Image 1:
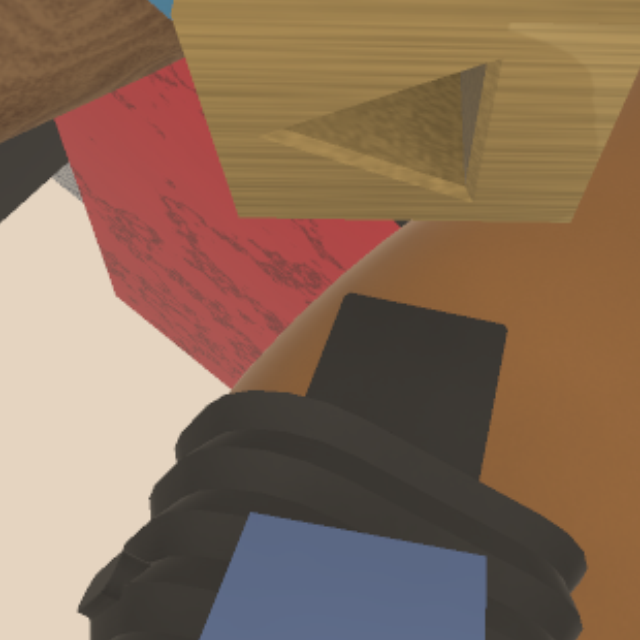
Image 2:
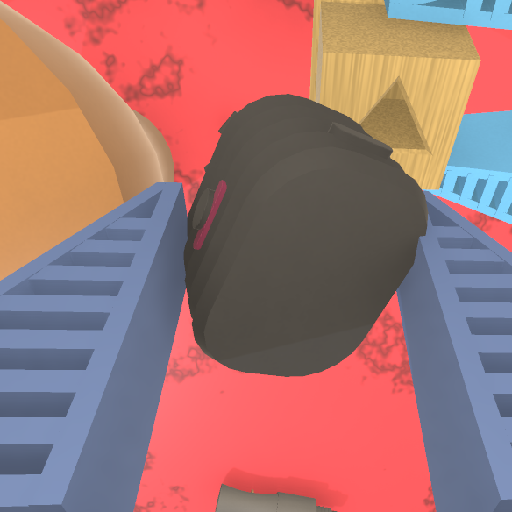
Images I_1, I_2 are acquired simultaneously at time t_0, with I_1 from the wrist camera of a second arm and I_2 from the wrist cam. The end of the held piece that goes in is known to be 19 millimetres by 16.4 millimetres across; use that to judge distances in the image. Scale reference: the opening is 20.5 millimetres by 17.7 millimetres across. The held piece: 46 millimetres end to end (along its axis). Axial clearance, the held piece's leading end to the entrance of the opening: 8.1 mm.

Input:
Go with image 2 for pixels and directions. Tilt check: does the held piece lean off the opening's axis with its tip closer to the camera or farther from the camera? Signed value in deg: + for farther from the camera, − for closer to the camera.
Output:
13
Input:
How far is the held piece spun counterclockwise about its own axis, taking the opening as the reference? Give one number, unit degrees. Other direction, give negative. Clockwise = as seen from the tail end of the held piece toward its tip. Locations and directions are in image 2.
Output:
-27
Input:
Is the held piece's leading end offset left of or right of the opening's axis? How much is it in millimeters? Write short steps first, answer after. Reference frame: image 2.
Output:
Tip at [253, 157], opening at [388, 130]
Gap along the axis ≈ 8.1 mm
Pushed straight in, it lands at [256, 134]
Its miss has a component of 132.1 px left
Scale that way ≈ 4.37 px/mm
Offset = 132.1 / 4.37 = 30.2 mm
Answer: 30.2 mm left
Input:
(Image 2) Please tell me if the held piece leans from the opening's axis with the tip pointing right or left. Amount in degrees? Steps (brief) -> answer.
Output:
Tip at [253, 157]
30 mm back along its center line: [289, 230]
If it were straight, that would be at [242, 265]
The difference has a component of 50.7 px right
At about 5.68 px/mm, that's 50.7 / 5.68 = 8.9 mm
Its tail end leans asin(8.9 / 30) = 17° that way, so its tip points left
Answer: 17 deg left
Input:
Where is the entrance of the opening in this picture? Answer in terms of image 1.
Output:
[410, 139]
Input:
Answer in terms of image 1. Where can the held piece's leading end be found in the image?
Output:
[424, 335]
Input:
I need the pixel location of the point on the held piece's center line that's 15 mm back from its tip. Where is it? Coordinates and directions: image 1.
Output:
[392, 450]
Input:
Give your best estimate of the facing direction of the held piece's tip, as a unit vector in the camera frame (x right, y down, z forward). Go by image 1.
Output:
[0.24, -0.65, 0.72]
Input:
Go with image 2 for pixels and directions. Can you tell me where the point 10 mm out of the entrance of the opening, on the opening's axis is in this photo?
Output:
[393, 158]
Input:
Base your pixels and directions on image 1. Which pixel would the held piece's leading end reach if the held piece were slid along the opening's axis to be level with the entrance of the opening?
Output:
[424, 272]
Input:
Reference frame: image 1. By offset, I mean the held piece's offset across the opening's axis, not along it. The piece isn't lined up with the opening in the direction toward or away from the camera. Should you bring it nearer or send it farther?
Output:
Nearer
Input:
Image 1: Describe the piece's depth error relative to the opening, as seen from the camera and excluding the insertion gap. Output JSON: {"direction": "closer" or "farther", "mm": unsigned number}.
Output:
{"direction": "farther", "mm": 30.2}
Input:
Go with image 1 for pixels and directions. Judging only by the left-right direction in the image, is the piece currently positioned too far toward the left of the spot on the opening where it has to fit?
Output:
No
